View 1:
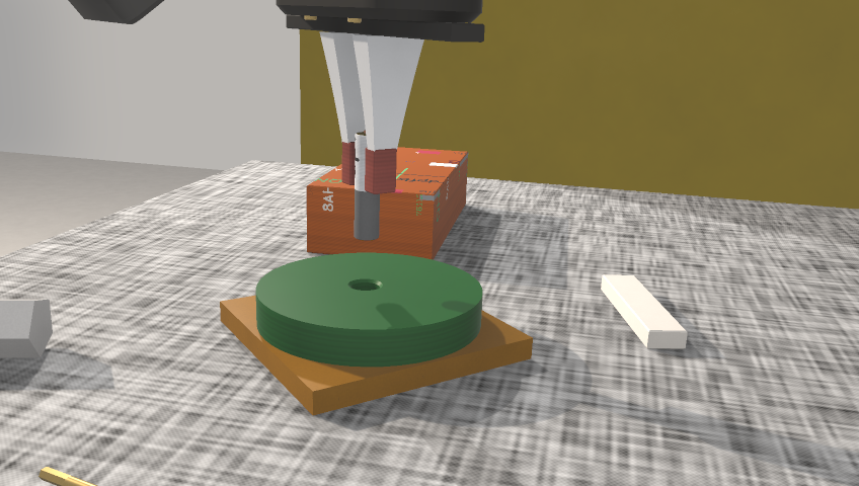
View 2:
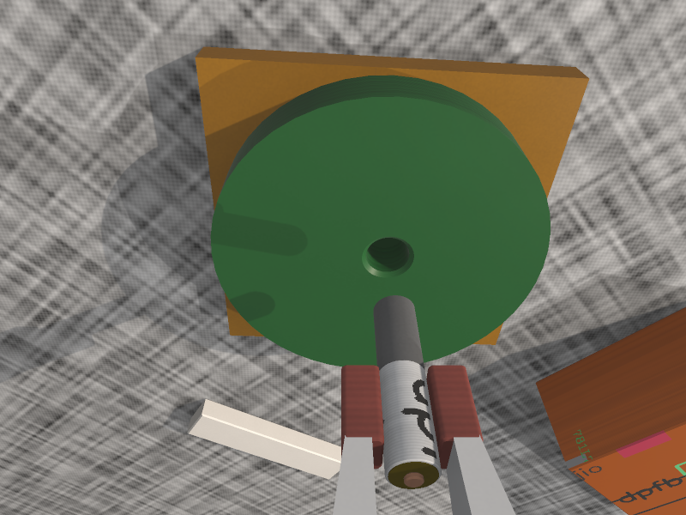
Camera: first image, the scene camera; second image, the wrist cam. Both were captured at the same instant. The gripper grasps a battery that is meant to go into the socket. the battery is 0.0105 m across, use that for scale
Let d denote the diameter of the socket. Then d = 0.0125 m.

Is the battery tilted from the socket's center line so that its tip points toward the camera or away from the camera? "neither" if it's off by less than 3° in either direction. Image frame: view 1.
neither
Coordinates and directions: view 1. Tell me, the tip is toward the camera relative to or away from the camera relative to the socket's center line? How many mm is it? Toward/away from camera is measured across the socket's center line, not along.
0 mm
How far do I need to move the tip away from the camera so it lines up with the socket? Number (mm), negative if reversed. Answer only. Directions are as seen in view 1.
0
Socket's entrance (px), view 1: (365, 284)
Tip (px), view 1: (366, 237)
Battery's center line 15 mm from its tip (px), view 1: (367, 202)
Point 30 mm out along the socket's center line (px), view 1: (366, 216)
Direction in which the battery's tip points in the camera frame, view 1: [-0.04, 0.96, 0.27]
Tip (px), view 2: (393, 309)
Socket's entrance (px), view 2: (387, 257)
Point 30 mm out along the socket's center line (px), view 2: (396, 335)
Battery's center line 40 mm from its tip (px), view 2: (411, 456)
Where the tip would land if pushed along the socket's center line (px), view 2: (388, 258)
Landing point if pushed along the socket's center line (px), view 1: (365, 284)
